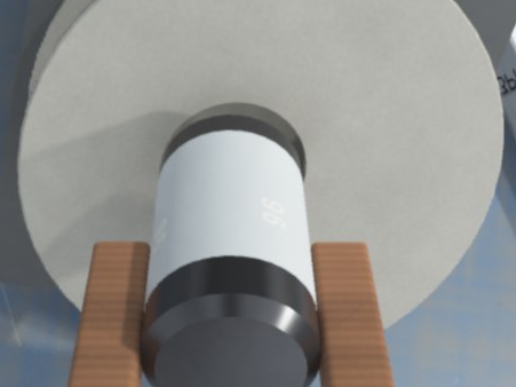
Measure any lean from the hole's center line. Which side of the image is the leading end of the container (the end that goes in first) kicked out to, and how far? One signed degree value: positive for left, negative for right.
-9°
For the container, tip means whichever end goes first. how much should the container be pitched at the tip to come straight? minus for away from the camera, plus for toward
-6°
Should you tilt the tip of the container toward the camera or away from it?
away
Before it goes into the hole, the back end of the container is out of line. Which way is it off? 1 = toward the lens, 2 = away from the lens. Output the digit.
2
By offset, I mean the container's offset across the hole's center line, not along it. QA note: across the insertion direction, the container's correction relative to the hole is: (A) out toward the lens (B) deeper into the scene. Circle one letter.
B
